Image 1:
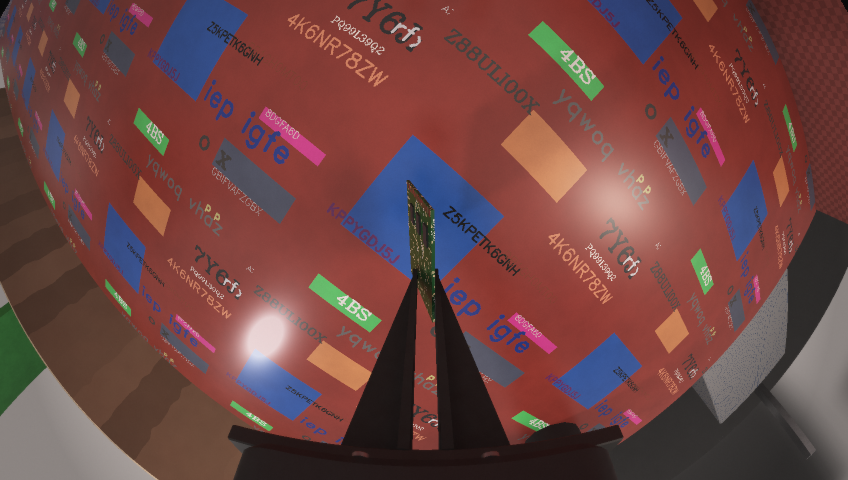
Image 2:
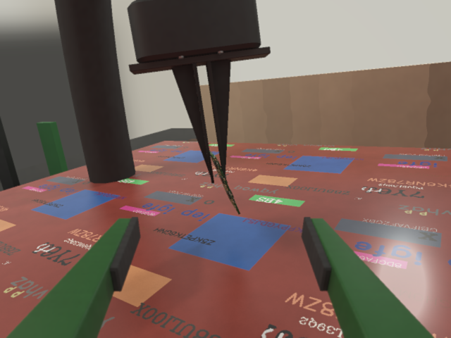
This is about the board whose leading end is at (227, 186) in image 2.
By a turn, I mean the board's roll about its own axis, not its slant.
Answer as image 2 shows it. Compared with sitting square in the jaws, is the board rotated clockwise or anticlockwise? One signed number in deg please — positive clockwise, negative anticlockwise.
-15
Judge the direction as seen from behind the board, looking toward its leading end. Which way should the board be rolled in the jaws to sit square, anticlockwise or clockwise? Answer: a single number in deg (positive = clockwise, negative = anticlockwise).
-15
